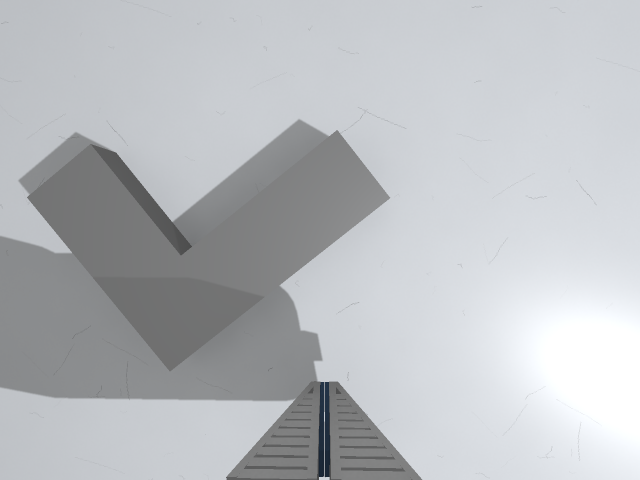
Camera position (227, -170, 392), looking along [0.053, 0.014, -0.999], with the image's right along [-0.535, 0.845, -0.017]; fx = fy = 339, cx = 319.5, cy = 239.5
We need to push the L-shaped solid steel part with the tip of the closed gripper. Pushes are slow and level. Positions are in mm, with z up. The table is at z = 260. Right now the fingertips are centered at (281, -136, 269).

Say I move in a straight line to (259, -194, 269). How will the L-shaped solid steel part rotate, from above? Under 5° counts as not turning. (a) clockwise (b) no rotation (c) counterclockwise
b

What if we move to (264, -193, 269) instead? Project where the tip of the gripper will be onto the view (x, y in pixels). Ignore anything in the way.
(220, 273)

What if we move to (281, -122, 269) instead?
(358, 414)

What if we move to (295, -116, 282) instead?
(352, 479)

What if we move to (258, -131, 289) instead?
(380, 375)
